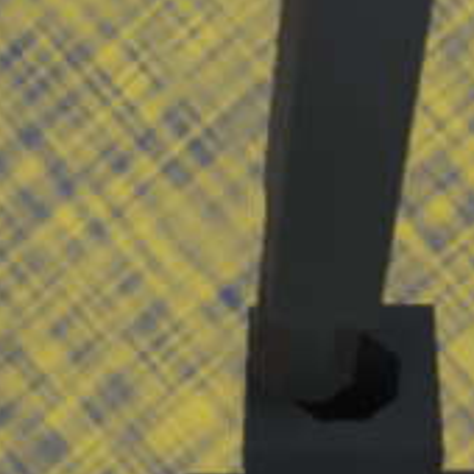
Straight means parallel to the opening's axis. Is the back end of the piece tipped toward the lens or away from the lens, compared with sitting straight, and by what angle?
Away from the lens, 7°
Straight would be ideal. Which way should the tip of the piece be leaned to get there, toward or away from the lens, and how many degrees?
Away from the lens, 7°
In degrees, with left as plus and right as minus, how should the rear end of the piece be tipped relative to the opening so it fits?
+7°
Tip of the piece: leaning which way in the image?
Left
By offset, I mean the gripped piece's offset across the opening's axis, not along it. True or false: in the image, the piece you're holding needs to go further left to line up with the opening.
False
